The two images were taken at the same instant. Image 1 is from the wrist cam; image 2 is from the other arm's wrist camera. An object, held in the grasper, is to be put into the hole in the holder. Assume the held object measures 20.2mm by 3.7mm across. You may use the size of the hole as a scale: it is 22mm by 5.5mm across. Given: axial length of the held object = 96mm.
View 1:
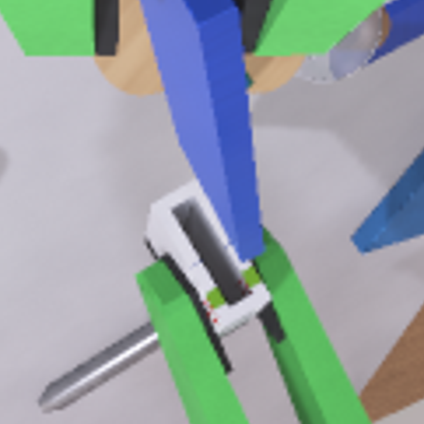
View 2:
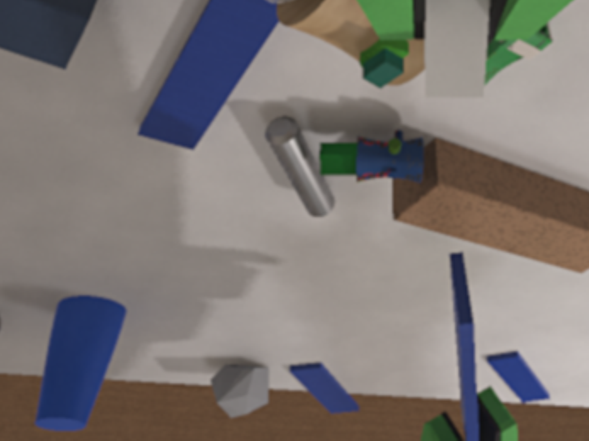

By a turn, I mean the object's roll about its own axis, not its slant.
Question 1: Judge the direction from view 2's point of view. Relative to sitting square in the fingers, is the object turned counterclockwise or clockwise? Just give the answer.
clockwise
